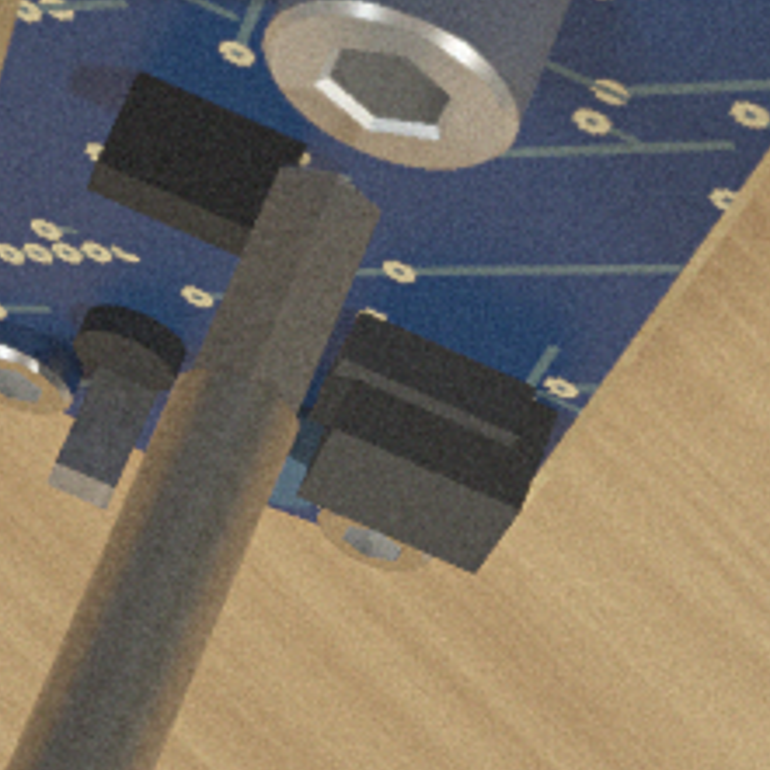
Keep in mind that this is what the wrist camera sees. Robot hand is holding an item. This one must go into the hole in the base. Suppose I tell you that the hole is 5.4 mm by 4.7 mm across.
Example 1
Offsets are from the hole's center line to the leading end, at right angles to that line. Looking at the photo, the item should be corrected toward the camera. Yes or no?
Yes
